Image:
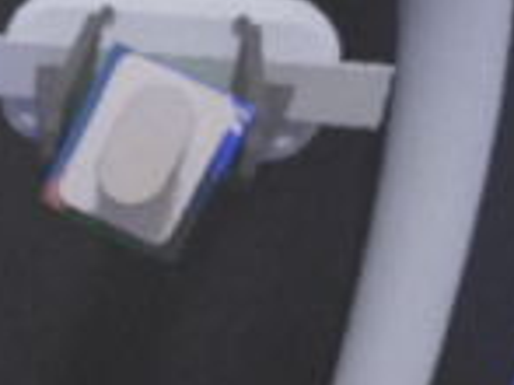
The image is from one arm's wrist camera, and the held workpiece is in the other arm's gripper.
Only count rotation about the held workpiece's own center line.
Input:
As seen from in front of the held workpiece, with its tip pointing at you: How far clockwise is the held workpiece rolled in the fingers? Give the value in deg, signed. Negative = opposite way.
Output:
18
